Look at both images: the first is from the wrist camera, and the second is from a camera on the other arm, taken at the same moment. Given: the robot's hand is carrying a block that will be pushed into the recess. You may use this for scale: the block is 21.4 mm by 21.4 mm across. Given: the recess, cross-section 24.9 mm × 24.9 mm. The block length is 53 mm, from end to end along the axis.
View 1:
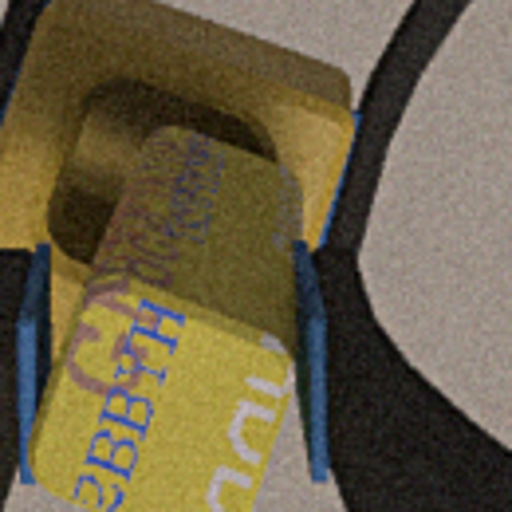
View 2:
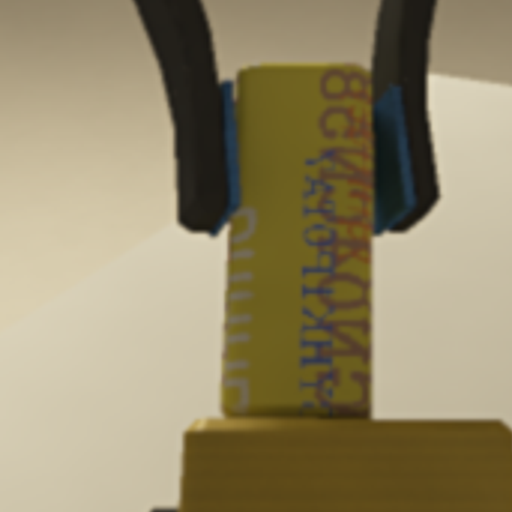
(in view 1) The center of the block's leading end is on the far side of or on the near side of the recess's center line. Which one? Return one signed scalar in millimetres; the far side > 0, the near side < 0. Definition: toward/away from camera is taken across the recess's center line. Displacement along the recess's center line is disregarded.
1
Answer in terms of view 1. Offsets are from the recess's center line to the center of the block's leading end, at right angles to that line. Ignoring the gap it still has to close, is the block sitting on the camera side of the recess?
No
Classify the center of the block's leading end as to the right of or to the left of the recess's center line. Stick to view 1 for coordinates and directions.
right
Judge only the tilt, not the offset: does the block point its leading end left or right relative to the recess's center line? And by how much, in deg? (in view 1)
0.0°
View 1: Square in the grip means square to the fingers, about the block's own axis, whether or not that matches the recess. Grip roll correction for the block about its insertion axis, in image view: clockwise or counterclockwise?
counterclockwise
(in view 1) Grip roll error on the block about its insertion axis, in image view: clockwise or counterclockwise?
clockwise
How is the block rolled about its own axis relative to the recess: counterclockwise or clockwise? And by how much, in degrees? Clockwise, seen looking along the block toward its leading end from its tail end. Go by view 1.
clockwise, 0.7°
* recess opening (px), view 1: (151, 193)
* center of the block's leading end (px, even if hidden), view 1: (205, 224)
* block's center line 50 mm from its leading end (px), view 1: (162, 404)
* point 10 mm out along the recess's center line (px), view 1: (142, 219)
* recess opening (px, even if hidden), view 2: (352, 436)
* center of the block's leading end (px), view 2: (298, 424)
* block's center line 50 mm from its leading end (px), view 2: (305, 105)
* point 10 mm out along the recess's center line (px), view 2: (352, 365)
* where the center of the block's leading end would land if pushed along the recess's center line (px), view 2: (298, 436)
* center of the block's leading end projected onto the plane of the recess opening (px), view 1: (206, 219)
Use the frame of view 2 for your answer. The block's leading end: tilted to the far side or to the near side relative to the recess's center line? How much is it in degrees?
0.0°
